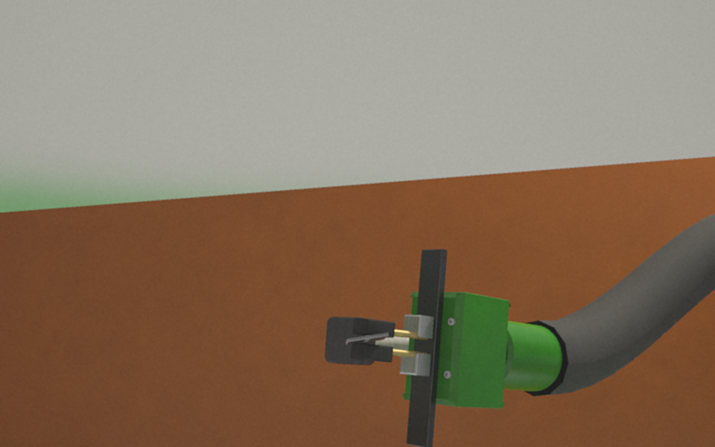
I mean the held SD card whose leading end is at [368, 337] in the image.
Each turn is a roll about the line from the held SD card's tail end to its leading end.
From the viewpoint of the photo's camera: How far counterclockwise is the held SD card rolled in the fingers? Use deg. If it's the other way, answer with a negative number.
14
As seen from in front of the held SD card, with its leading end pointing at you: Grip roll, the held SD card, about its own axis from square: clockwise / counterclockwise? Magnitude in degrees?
counterclockwise, 14°
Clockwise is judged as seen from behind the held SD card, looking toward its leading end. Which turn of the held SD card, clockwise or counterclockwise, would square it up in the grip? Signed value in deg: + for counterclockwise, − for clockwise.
14
